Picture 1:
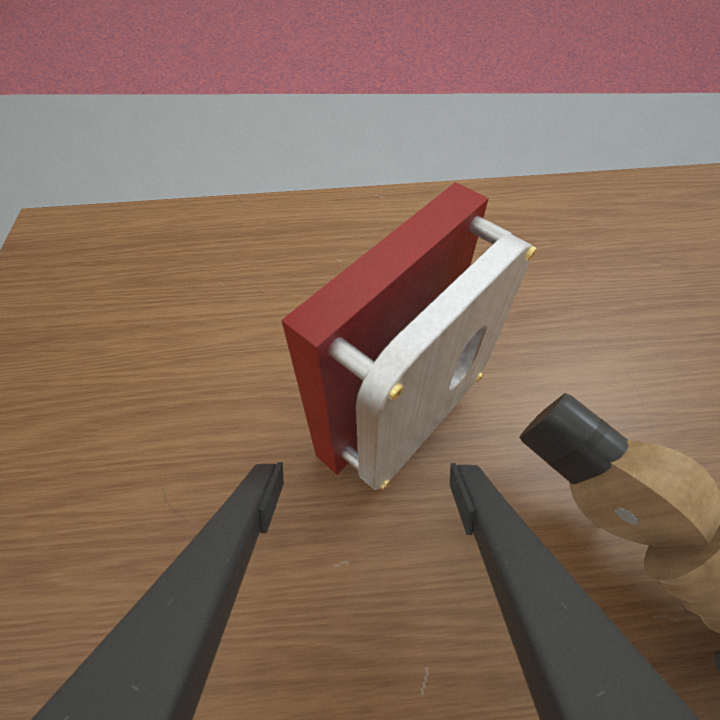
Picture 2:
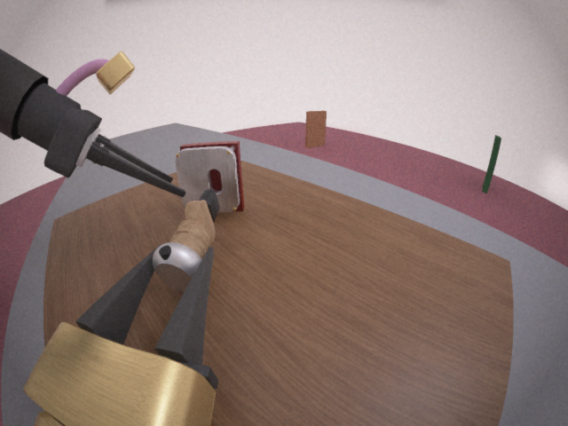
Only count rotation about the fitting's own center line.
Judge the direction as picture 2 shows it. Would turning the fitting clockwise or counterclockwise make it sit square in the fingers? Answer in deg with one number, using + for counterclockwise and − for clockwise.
-5

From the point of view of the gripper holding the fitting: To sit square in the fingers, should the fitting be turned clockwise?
Yes
